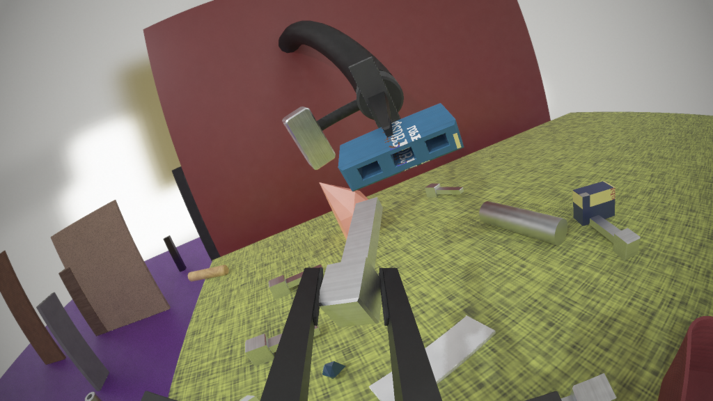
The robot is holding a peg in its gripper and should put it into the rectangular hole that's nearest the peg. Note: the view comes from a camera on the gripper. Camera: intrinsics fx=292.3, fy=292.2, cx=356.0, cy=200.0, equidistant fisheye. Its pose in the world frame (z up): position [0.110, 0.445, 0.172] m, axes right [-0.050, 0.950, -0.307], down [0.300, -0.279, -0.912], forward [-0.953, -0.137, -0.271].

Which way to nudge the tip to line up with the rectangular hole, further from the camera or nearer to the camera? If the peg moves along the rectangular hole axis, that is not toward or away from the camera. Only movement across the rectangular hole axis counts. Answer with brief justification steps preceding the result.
Tip at (369, 204), rectangular hole at (369, 170)
Gap along the axis ≈ 45.0 mm
Pushed straight in, it lands at (366, 165)
Its miss has a component of 5.0 px nearer to the camera
Scale that way ≈ 1.25 px/mm
Offset = 5.0 / 1.25 = 4.0 mm
Final answer: Further
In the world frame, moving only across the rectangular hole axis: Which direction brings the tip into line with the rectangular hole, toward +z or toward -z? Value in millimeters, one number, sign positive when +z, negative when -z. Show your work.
Move to the right ≈ 2.2 mm, along [-0.03, 0.98, -0.21]
Move further from the camera ≈ 4.0 mm, along [-0.31, -0.21, -0.93]
z: 2.2 × -0.21 + 4.0 × -0.93 = -4.2 mm
Final answer: -4.2
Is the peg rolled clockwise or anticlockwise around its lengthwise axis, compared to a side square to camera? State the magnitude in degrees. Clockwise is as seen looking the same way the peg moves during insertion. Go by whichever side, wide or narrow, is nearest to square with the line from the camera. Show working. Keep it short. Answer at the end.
Across its tip, its midline runs from (360, 207) to (378, 201)
Square to the camera, that would run from (359, 202) to (379, 206)
So it's rolled about 33° anticlockwise
Final answer: Anticlockwise, 33 degrees
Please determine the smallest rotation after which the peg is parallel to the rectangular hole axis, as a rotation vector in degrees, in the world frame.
[3, 1, 9]
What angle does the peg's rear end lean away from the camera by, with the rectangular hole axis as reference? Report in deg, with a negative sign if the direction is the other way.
+1
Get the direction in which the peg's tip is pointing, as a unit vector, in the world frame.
[-0.94, 0.20, 0.29]
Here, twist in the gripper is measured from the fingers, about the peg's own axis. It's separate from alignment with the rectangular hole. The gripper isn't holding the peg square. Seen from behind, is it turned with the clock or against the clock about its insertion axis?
It's turned against the clock.
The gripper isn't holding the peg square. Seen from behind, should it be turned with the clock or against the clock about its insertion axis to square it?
It should be turned with the clock.
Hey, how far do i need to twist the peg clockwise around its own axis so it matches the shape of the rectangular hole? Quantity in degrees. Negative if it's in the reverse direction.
+1
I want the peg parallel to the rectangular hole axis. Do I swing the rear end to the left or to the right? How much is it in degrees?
Right, 9 degrees
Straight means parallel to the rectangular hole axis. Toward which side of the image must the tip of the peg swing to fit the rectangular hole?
Left
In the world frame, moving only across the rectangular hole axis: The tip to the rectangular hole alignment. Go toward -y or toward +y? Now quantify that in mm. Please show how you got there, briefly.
Move to the right ≈ 2.2 mm, along [-0.03, 0.98, -0.21]
Move further from the camera ≈ 4.0 mm, along [-0.31, -0.21, -0.93]
y: 2.2 × 0.98 + 4.0 × -0.21 = 1.3 mm
Final answer: +y, 1.3 mm
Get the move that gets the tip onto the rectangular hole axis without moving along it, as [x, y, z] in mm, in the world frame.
[-1.3, 1.3, -4.2]
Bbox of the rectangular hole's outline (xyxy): [357, 161, 382, 179]
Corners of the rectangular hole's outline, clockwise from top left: (357, 169), (377, 161), (382, 171), (363, 179)
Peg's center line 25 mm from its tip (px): (363, 235)
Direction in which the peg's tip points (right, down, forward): [0.15, -0.60, 0.79]
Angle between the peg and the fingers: 15 degrees
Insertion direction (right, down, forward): [-0.01, -0.58, 0.81]
